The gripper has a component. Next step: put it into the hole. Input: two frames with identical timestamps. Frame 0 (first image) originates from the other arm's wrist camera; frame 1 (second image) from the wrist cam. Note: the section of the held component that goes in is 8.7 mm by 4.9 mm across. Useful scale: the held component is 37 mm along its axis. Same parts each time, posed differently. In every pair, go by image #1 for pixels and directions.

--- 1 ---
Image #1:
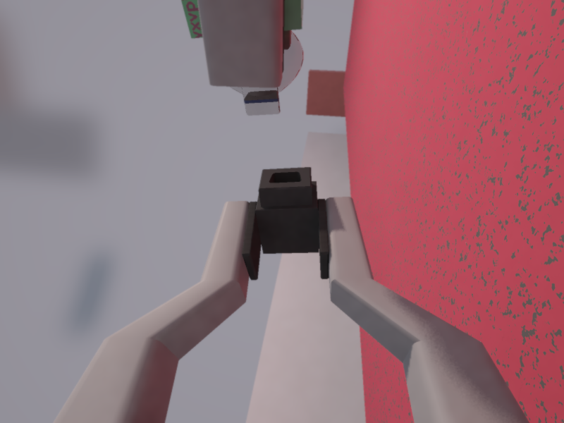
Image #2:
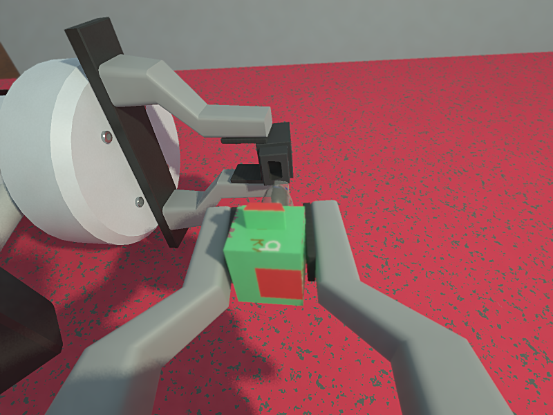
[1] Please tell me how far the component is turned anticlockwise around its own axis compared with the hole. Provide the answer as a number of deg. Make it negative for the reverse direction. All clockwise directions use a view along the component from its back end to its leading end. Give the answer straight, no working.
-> -1
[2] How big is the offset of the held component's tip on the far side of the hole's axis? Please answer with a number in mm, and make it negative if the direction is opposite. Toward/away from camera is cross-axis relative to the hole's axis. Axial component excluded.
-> 3.6
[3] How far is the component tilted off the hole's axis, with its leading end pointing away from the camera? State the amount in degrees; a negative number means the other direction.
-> 7
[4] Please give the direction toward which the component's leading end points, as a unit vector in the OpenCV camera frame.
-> [0.10, 0.71, 0.70]

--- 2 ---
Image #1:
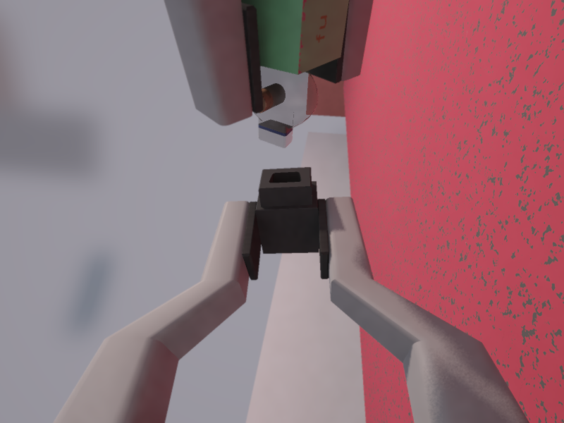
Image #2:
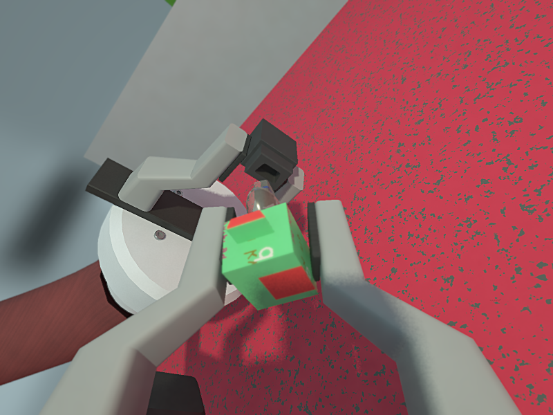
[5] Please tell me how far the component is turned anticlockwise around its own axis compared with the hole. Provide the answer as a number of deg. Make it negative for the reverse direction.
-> -32
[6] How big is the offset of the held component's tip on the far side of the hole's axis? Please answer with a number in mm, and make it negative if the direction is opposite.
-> 0.6
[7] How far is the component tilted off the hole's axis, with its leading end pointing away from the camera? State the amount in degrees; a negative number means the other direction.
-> 1
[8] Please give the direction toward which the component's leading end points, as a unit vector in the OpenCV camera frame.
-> [-0.03, 0.78, 0.63]

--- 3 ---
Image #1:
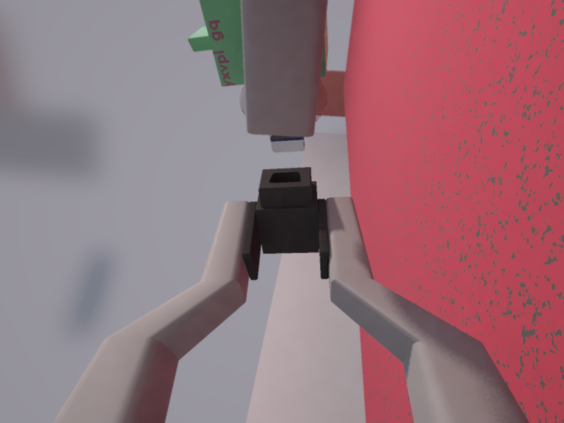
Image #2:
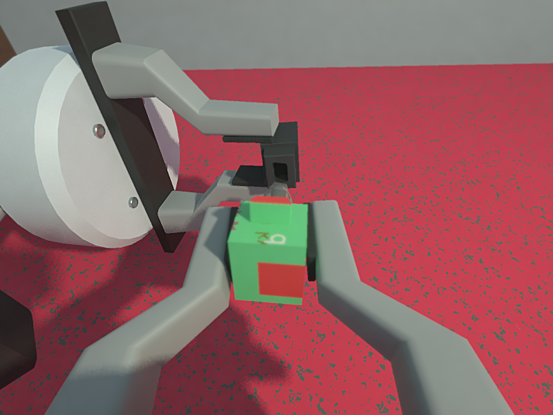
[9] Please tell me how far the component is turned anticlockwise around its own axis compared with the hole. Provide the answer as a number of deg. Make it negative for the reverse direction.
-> -5
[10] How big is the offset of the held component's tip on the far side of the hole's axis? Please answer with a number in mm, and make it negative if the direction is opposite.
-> -0.1
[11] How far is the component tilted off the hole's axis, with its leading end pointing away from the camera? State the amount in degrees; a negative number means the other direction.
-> 3
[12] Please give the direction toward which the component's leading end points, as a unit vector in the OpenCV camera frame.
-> [0.14, 0.75, 0.65]

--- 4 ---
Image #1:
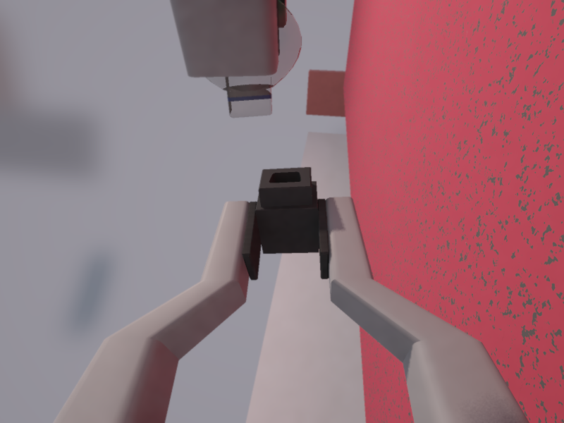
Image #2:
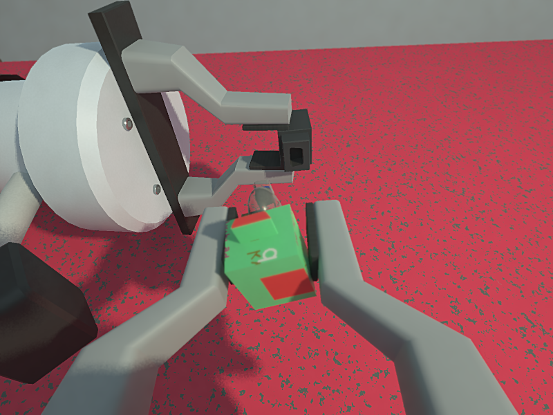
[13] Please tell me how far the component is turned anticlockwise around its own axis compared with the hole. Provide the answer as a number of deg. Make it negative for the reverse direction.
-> 12
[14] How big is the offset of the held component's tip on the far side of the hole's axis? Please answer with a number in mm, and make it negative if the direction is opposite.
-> -11.8
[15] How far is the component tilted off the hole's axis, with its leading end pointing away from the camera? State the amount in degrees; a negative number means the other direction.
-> -3
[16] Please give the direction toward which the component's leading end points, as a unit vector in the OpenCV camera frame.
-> [0.03, 0.82, 0.57]

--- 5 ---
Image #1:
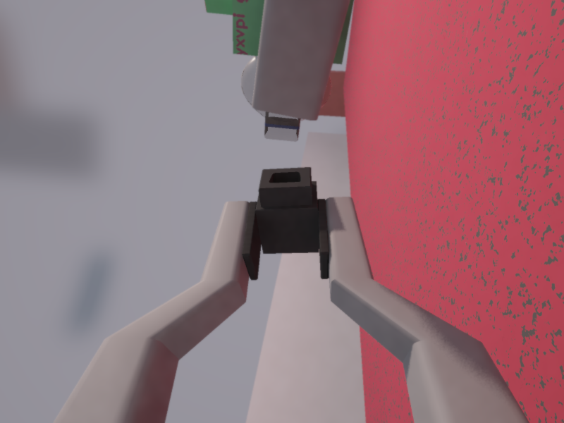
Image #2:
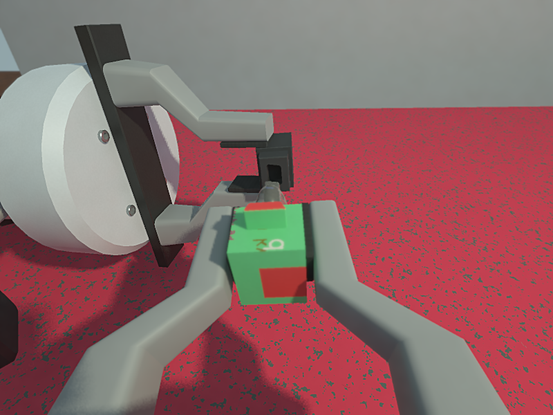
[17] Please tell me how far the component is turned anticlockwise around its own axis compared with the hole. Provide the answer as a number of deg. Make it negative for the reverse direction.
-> 0
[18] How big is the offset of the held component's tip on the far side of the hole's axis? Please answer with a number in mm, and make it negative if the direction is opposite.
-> 0.0
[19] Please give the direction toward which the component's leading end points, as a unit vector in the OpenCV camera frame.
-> [-0.08, 0.79, 0.61]
